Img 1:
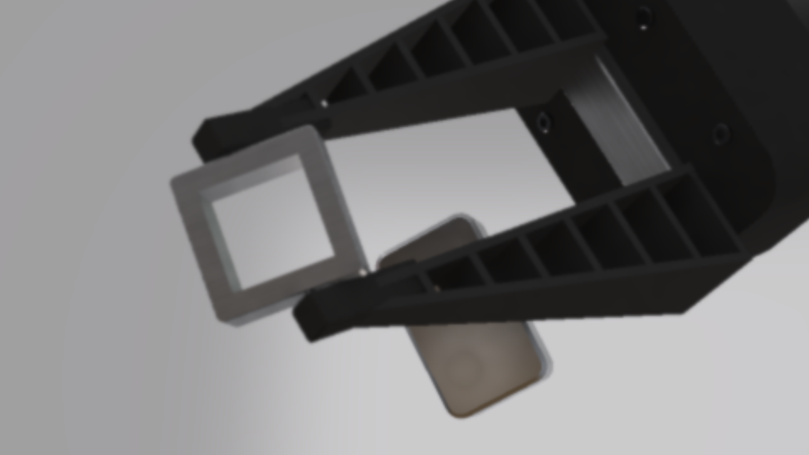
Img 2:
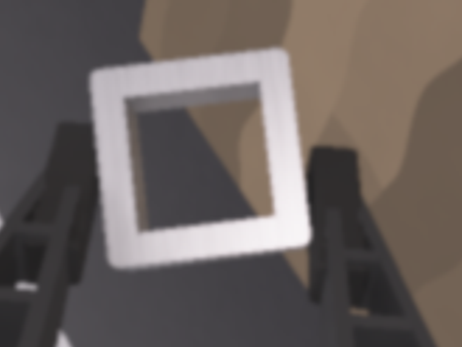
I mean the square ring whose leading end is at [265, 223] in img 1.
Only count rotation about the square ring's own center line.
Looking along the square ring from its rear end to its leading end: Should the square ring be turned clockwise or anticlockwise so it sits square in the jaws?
clockwise
